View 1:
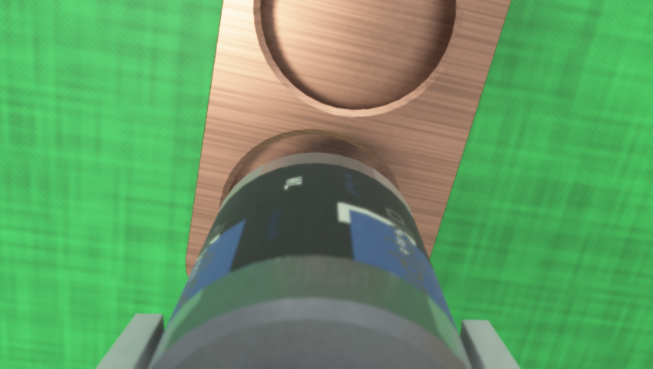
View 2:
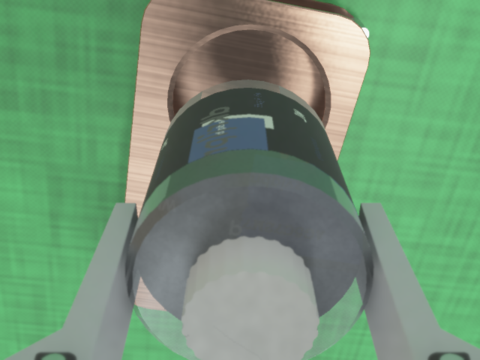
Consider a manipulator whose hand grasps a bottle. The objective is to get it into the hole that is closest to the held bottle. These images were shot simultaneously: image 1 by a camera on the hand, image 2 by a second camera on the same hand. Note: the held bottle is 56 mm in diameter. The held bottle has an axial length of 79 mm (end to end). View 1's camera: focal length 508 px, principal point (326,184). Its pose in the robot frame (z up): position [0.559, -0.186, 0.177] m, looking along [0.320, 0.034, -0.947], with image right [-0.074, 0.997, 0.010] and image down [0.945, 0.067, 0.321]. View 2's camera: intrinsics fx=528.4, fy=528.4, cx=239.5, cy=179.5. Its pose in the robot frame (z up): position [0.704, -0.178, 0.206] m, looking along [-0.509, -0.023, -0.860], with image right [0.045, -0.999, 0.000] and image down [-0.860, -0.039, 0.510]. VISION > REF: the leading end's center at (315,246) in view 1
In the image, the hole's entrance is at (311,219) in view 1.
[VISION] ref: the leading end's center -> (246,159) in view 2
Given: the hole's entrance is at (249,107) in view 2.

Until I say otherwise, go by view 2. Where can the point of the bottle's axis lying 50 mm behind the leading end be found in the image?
(248,243)
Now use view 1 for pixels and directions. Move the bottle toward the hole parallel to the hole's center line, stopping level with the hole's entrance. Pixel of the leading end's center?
(316,204)
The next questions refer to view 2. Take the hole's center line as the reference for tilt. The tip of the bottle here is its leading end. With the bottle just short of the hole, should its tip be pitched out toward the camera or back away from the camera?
Out toward the camera
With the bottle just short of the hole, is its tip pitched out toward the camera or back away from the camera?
Back away from the camera
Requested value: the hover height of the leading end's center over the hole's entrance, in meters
0.0320 m
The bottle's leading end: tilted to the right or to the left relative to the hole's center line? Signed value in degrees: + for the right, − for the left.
0
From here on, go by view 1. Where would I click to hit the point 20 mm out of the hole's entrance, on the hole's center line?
(310,244)
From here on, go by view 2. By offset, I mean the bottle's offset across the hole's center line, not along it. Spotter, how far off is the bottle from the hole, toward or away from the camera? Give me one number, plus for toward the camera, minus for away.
-5.3 mm
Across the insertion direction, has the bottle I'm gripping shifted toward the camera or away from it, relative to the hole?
It has shifted away from the camera.
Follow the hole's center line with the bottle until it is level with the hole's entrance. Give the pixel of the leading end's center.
(245,119)
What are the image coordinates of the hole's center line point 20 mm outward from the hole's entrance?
(250,129)
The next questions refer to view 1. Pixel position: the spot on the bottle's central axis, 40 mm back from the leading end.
(312,341)
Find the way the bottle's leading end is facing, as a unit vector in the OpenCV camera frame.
[-0.01, -0.37, 0.93]
